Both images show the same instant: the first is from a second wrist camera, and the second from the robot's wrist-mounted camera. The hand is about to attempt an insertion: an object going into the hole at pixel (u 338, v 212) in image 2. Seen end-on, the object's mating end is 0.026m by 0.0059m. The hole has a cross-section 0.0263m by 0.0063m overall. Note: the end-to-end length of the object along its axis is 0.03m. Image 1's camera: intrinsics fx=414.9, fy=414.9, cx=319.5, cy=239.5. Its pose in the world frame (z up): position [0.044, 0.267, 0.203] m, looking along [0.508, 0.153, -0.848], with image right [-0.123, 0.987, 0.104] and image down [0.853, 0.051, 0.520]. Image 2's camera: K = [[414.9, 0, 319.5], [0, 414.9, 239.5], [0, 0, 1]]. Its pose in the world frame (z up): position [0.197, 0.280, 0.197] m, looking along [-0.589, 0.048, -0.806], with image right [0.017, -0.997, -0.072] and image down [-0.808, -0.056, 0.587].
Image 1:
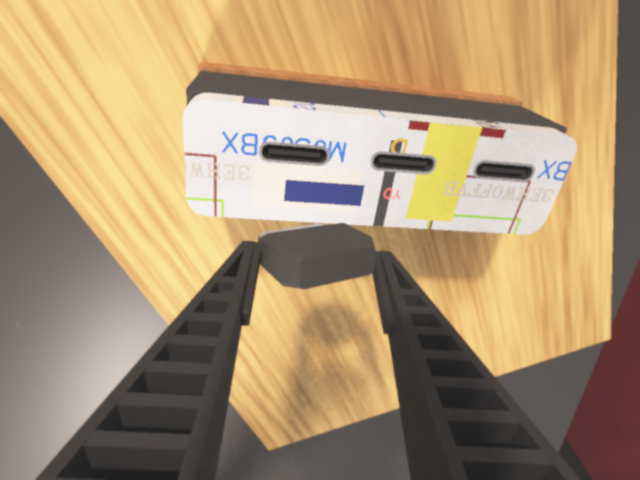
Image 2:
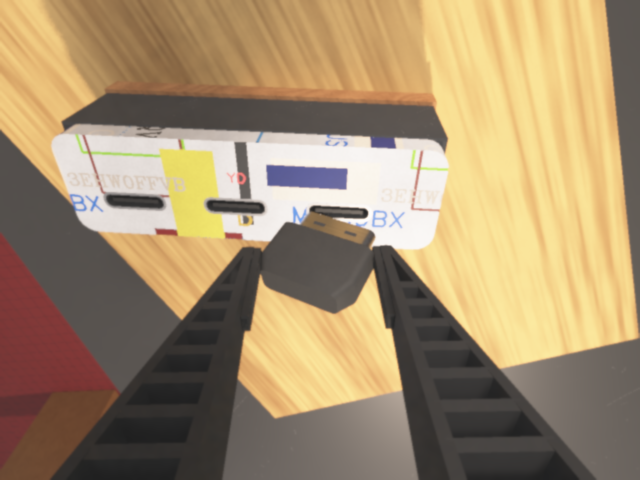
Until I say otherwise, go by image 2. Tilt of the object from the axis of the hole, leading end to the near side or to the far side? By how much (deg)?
Near side, 13 degrees

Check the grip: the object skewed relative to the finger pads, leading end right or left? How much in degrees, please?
Right, 28 degrees

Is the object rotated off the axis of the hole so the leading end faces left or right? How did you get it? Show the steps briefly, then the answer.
Leading end at x=340, y=226
30 mm back along its center line: x=298, y=291
If it were straight, that would be at x=337, y=284
The difference has a component of 39.2 px left
At about 3.41 px/mm, that's 39.2 / 3.41 = 11.5 mm
Its rear end leans asin(11.5 / 30) = 23° that way, so its leading end points right
Answer: Right

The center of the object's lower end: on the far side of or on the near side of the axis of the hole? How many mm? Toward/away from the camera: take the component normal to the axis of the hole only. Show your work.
Image 2: leading end at x=340, y=226, hole at x=338, y=212
Image 1: leading end at x=292, y=235, hole at x=294, y=154
Let g be the gap along the axis, d the offset away from image 2's camera, and s the offset to the right in image 2
s ≈ 1.0 mm
In image 2 it looks 4.7 mm out along the axis: 0.53 g + 0.85 d = 4.7
In image 1 it looks 27.3 mm out along the axis: 0.34 g - 0.91 d - 0.23 s = 27.3
Solving: g = 35.9 mm, d = -16.8 mm
Answer: Near side, 16.8 mm

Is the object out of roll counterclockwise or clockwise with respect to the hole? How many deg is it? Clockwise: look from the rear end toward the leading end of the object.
Counterclockwise, 1 degree

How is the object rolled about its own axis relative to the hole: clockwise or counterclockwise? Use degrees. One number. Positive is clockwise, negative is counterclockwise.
-1
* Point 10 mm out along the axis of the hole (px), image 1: x=296, y=163
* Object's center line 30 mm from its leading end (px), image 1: x=338, y=266
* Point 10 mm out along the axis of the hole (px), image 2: x=338, y=225
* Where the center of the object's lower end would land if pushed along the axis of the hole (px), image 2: x=343, y=177
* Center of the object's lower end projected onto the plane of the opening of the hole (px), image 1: x=288, y=192
